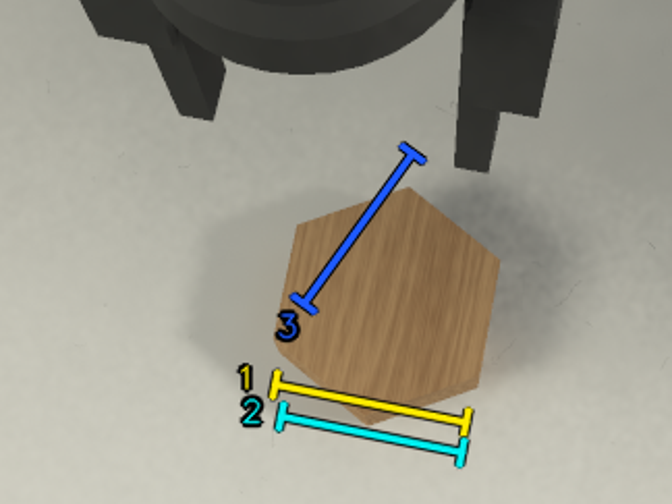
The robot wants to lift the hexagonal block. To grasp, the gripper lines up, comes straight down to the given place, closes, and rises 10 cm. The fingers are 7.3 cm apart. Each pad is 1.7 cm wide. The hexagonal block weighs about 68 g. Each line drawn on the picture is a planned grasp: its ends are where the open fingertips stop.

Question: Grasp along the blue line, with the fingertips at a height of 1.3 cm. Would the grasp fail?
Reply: Yes
